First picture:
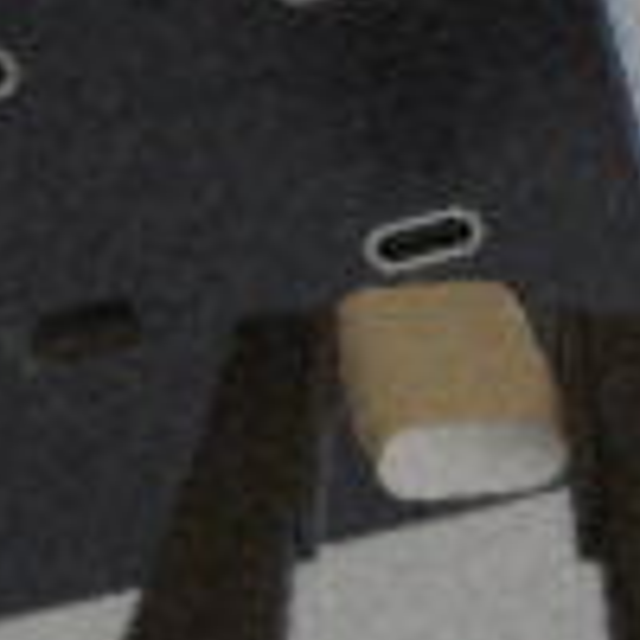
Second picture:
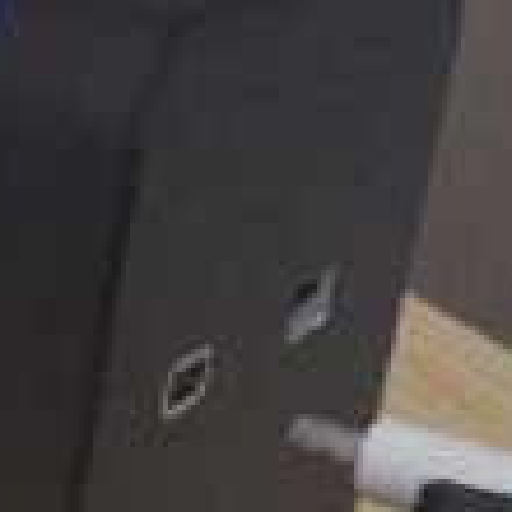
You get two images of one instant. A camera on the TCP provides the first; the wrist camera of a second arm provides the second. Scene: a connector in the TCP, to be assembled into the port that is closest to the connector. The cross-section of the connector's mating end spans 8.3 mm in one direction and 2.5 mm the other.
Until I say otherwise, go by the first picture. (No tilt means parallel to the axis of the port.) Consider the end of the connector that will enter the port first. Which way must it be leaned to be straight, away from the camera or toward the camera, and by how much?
Toward the camera, 4°
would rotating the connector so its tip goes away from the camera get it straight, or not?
no
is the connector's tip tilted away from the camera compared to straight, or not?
yes
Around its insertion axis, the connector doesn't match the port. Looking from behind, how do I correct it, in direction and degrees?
Counter-clockwise by 16°
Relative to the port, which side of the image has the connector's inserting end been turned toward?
Left
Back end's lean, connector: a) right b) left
a
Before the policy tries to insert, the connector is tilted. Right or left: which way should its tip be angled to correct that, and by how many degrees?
Right, 9 degrees
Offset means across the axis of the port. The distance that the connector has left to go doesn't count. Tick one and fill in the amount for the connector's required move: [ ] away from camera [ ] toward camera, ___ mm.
Away from camera, 1 mm
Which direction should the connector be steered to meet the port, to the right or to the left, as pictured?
It should be steered to the right.
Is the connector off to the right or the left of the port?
It's off to the left.
